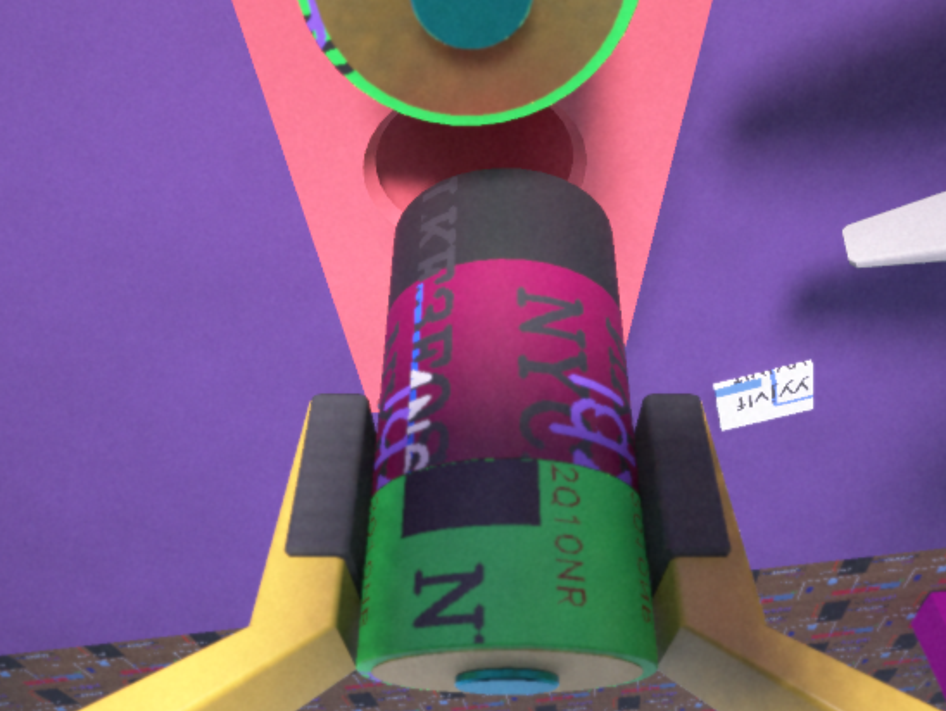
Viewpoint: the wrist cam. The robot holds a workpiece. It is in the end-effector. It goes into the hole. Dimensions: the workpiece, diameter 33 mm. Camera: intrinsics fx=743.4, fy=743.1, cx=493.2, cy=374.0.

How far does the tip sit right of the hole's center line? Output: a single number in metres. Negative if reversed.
0.003

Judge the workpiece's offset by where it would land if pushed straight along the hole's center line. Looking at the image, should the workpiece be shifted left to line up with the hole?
Yes

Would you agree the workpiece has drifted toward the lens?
Yes

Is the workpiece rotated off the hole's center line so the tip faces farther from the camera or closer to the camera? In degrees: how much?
0 degrees

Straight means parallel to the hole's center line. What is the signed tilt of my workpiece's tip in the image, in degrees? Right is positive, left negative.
4°

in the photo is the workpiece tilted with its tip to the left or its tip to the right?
right

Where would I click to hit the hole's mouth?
(475, 175)

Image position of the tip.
(503, 246)

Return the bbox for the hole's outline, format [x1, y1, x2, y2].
[375, 92, 574, 241]

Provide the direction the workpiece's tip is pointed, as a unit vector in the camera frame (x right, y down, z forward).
[0.00, -0.86, 0.51]

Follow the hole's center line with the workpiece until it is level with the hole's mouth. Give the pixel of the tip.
(494, 156)
